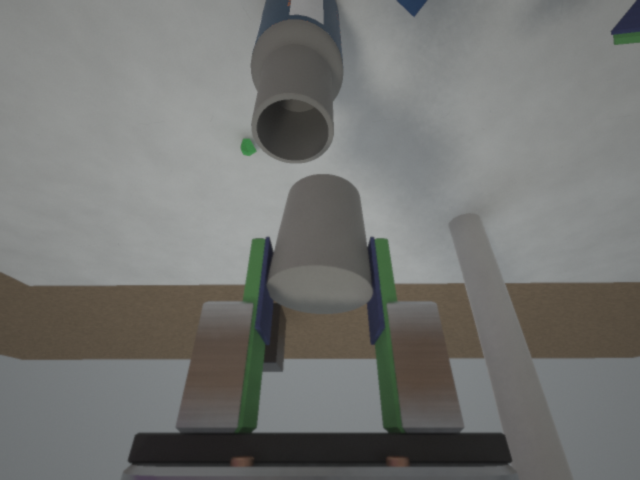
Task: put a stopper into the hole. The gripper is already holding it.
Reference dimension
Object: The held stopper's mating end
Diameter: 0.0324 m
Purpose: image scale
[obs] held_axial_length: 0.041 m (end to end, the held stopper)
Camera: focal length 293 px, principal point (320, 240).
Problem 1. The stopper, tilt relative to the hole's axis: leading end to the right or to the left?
right
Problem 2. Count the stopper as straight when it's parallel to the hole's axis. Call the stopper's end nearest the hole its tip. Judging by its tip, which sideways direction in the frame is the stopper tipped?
Right
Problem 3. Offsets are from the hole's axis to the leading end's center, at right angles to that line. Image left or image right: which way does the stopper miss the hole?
Image right
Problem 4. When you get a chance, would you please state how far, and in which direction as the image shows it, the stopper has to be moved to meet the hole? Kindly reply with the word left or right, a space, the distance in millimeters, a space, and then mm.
left 14.3 mm
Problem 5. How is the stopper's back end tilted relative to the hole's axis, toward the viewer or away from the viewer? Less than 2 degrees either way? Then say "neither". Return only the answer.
toward
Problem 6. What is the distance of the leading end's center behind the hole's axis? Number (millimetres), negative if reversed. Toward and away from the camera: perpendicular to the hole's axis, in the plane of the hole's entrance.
5.0
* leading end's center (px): (323, 201)
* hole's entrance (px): (292, 133)
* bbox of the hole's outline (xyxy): [256, 99, 328, 160]
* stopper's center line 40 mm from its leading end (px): (319, 290)
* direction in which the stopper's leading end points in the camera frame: [0.05, -0.80, 0.59]
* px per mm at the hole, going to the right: 2.2
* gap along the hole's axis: 36.0 mm
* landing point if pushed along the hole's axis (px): (323, 143)
